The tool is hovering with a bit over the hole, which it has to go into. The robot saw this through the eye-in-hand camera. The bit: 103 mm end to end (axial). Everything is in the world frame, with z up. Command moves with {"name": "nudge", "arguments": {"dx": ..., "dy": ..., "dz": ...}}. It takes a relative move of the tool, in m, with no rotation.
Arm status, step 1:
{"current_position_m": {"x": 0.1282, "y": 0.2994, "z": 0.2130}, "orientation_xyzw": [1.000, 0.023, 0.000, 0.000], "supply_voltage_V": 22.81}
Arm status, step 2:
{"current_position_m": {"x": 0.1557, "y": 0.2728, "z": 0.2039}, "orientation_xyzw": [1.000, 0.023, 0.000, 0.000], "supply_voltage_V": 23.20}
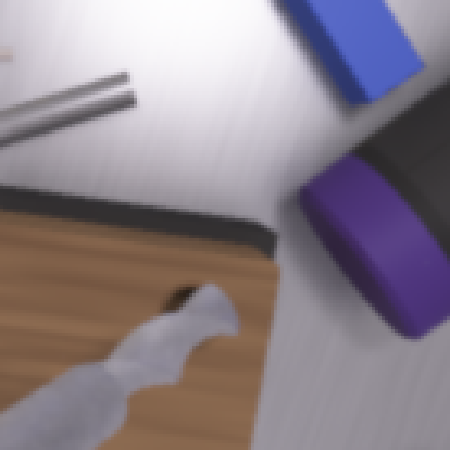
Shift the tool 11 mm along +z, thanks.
{"name": "nudge", "arguments": {"dx": 0.0000, "dy": 0.0000, "dz": 0.0110}}

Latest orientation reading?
[1.000, 0.023, 0.000, 0.000]

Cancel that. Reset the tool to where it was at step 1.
{"name": "nudge", "arguments": {"dx": -0.0275, "dy": 0.0266, "dz": 0.0091}}
